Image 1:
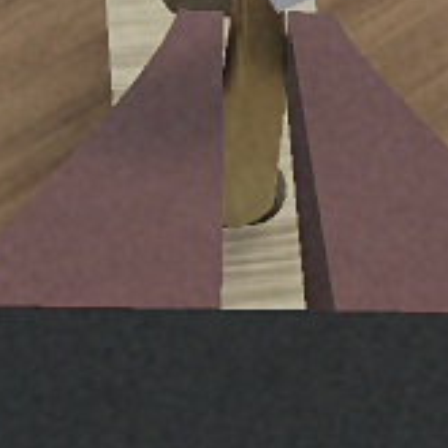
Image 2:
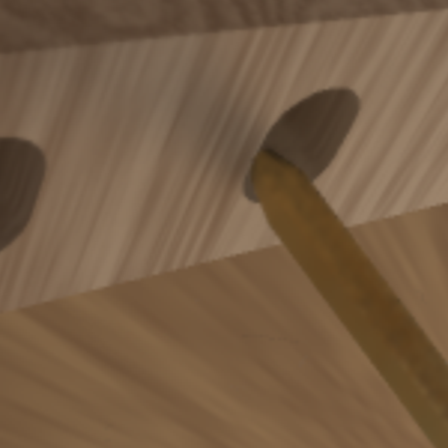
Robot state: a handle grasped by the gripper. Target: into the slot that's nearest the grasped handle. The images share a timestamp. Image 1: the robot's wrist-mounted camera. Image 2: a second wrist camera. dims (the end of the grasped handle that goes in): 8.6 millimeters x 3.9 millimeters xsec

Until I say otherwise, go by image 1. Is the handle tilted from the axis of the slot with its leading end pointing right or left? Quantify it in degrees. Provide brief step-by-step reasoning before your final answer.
Leading end at x=245, y=217
50 mm back along its center line: x=254, y=66
If it were straight, that would be at x=255, y=74
The difference has a component of 1.9 px left
At about 8.98 px/mm, that's 1.9 / 8.98 = 0.2 mm
Its rear end leans asin(0.2 / 50) = 0° that way
Answer: 0°

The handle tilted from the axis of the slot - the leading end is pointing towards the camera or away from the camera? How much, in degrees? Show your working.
Leading end at x=245, y=217
50 mm back along its center line: x=254, y=66
If it were straight, that would be at x=255, y=74
The difference has a component of 8.6 px away from the camera
At about 8.18 px/mm, that's 8.6 / 8.18 = 1.1 mm
Its rear end leans asin(1.1 / 50) = 1° that way, so its leading end points towards the camera
Answer: Towards, 1°

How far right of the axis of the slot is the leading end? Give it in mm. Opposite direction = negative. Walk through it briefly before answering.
Leading end at x=245, y=217, slot at x=232, y=190
Gap along the axis ≈ 0.2 mm
Pushed straight in, it lands at x=245, y=217
Its miss has a component of 14.5 px right
Scale that way ≈ 6.94 px/mm
Offset = 14.5 / 6.94 = 2.1 mm
Answer: 2.1

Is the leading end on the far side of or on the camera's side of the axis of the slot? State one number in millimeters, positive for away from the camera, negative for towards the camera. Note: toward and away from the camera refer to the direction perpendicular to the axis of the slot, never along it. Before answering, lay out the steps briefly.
Image 1: leading end at x=245, y=217, slot at x=232, y=190
Image 2: leading end at x=261, y=166, slot at x=301, y=147
Let g be the gap along the axis, d the offset away from image 1's camera, and s the offset to the right in image 1
s ≈ 2.1 mm
In image 1 it looks -3.8 mm out along the axis: 0.33 g + 0.94 d - 0.01 s = -3.8
In image 2 it looks -0.7 mm out along the axis: 0.89 g + 0.37 d + 0.27 s = -0.7
Solving: g = 0.3 mm, d = -4.1 mm
Answer: -4.1

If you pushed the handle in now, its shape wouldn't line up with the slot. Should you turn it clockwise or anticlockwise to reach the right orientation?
Turn it clockwise.

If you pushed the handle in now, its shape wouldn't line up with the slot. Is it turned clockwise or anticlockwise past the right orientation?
It's turned anticlockwise past it.

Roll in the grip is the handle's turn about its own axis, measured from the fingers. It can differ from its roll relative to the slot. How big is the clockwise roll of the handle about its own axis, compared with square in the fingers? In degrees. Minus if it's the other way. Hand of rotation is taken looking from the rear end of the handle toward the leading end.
-27
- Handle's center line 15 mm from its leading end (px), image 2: x=353, y=289
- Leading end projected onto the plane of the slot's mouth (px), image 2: x=260, y=164

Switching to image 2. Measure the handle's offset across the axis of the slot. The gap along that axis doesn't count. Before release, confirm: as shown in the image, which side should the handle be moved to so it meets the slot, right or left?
Right
